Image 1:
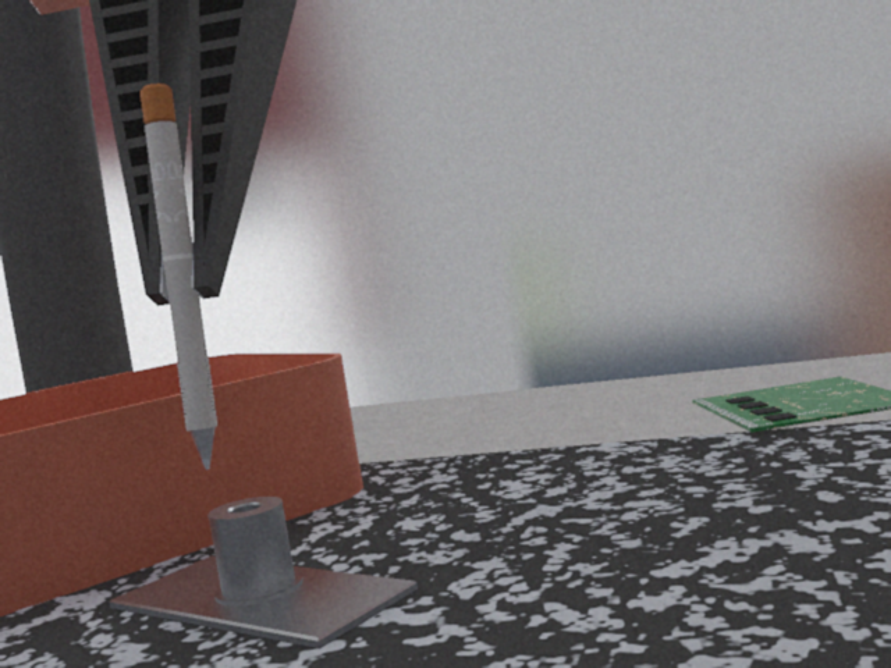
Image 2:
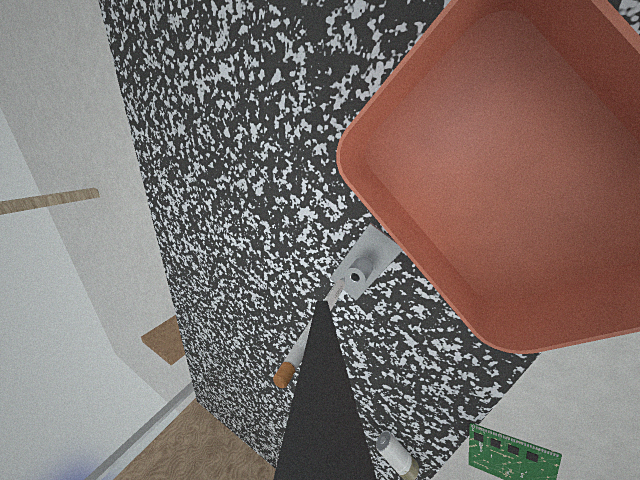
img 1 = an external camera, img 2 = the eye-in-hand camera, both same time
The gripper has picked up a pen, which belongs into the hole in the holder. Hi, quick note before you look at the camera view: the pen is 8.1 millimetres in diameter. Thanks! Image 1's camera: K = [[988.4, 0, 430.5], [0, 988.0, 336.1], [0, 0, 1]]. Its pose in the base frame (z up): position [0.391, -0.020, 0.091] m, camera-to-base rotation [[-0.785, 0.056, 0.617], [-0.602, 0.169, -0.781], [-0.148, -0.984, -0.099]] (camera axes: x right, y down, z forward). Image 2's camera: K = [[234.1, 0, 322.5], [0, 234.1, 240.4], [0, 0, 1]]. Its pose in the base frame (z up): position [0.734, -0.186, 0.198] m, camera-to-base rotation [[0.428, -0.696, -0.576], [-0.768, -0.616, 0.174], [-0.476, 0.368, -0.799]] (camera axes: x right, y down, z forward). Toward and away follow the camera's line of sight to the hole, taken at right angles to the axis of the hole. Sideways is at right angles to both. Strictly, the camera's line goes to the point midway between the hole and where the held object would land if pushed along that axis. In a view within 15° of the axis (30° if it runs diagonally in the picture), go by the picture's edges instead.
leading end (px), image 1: [207, 469]
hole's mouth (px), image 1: [245, 507]
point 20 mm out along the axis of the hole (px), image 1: [233, 436]
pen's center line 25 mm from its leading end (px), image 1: [195, 376]
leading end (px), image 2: [344, 276]
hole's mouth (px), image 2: [354, 277]
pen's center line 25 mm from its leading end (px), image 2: [334, 293]
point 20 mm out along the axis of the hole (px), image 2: [346, 289]
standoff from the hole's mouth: 12.7 mm
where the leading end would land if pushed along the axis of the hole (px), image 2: [350, 269]
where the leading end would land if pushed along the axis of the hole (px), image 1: [215, 515]
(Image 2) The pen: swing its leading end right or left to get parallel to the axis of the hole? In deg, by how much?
5° right
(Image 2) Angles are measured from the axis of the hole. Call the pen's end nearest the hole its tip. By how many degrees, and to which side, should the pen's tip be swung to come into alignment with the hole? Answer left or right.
5 degrees, right
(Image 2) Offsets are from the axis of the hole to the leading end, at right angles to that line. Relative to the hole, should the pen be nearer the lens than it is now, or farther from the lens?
Farther
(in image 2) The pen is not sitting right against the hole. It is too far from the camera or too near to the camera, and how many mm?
Too near to the camera, by 3.8 mm.
